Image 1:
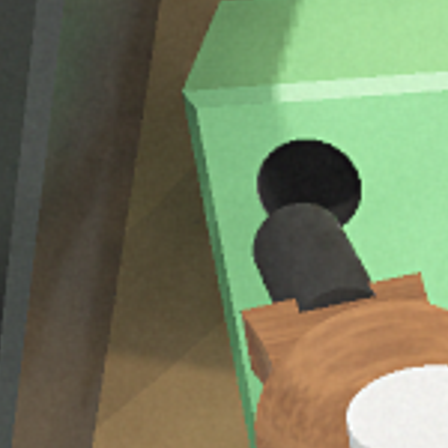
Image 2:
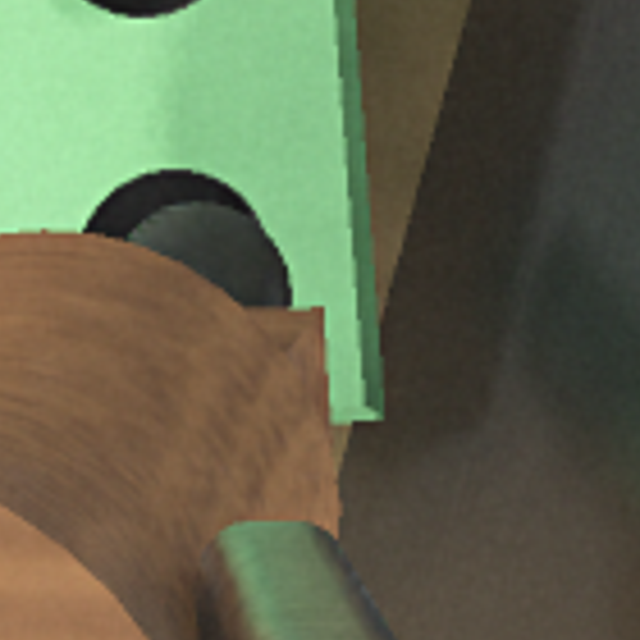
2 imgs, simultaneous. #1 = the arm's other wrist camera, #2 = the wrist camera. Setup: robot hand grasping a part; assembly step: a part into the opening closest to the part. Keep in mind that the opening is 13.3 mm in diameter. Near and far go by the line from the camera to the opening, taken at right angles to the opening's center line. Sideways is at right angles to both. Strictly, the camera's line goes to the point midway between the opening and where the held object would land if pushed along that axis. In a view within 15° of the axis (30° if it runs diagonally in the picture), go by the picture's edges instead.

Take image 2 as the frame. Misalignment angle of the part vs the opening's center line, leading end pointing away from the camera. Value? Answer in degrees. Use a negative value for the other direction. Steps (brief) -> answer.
Leading end at (203,287)
50 mm back along its center line: (15,569)
If it were straight, that would be at (358,608)
The difference has a component of 153.1 px towards the camera
At about 21.12 px/mm, that's 153.1 / 21.12 = 7.2 mm
Its tail end leans asin(7.2 / 50) = 8° that way, so its leading end points away from the camera
Answer: 8

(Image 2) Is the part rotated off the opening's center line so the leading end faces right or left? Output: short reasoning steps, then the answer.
Leading end at (203,287)
50 mm back along its center line: (15,569)
If it were straight, that would be at (358,608)
The difference has a component of 295.6 px left
At about 22.13 px/mm, that's 295.6 / 22.13 = 13.4 mm
Its tail end leans asin(13.4 / 50) = 16° that way, so its leading end points right
Answer: Right

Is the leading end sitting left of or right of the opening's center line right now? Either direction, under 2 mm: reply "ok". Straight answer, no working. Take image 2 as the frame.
ok

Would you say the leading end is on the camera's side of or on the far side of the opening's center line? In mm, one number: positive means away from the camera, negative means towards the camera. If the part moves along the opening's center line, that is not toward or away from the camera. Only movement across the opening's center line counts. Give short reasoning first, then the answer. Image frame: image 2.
Image 2: leading end at (203,287), opening at (173,263)
Image 1: leading end at (298,244), opening at (309,188)
Let g be the gap along the axis, d the offset away from image 2's camera, and s the offset to the right in image 2
s ≈ 1.2 mm
In image 2 it looks 2.2 mm out along the axis: 0.3 g + 0.95 d - 0.01 s = 2.2
In image 1 it looks 7.0 mm out along the axis: 0.42 g - 0.72 d + 0.56 s = 7.0
Solving: g = 12.4 mm, d = -1.6 mm
Answer: -1.6
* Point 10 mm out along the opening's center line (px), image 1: (302,221)
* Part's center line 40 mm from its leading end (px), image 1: (382,414)
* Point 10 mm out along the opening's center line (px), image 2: (191,304)
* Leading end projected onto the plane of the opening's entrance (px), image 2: (179,236)
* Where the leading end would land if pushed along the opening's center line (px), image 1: (306,202)

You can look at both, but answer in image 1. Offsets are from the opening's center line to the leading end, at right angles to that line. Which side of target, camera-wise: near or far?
Far.

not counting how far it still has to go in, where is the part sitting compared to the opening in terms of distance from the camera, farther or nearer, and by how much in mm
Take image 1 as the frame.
farther, 2.0 mm
